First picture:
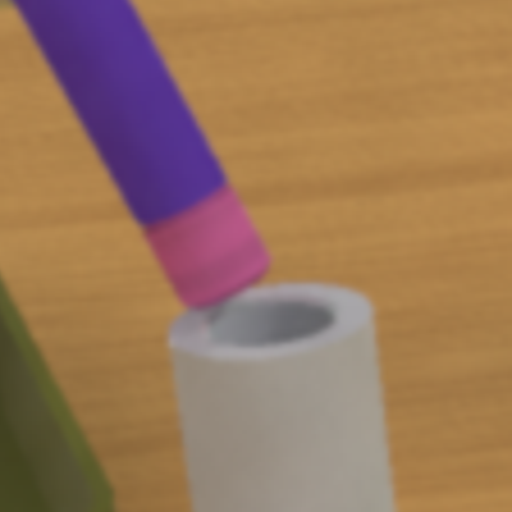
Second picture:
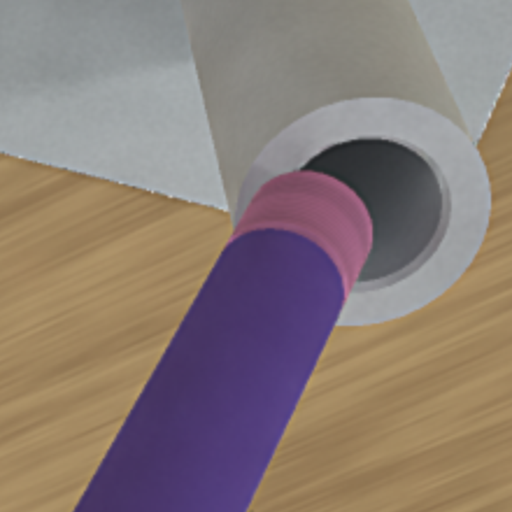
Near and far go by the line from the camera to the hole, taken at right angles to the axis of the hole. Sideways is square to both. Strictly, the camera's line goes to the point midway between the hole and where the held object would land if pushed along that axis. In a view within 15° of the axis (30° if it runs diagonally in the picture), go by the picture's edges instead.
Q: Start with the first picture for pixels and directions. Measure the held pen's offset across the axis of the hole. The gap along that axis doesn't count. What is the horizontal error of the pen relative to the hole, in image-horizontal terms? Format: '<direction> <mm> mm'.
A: left 3.6 mm
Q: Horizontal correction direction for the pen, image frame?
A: right
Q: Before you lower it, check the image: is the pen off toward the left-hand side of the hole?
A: Yes
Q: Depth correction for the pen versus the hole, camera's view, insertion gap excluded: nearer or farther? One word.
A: nearer
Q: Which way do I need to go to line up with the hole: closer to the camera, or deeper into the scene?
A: Closer to the camera.
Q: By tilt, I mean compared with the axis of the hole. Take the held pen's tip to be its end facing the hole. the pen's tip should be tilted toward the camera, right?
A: no
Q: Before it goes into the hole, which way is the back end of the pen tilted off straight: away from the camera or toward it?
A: The back end is tilted 8° away from the camera.
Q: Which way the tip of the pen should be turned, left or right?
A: It should be turned to the left.
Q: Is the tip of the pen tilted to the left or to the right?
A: The tip is tilted to the right.
